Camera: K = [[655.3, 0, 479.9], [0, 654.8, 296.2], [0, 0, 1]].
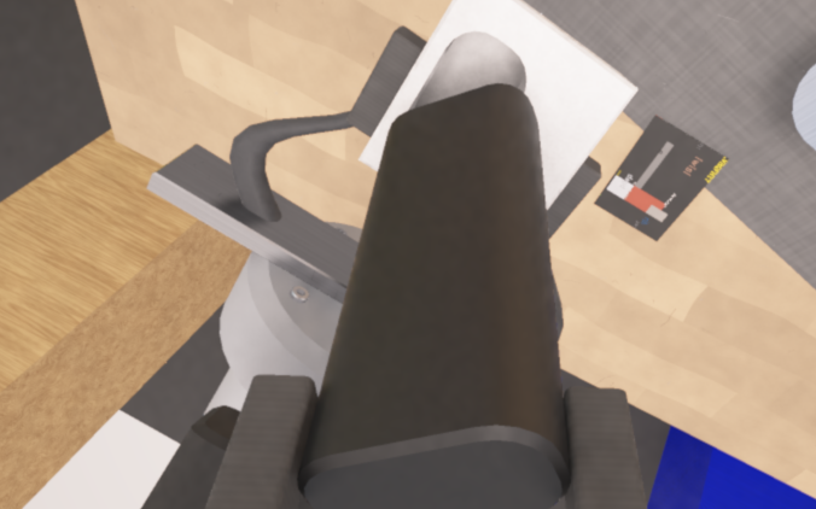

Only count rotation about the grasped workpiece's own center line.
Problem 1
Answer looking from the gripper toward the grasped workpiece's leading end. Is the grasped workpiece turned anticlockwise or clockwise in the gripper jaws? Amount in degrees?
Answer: 21 degrees anticlockwise

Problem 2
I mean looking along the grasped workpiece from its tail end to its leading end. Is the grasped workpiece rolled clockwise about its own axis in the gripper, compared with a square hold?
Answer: no
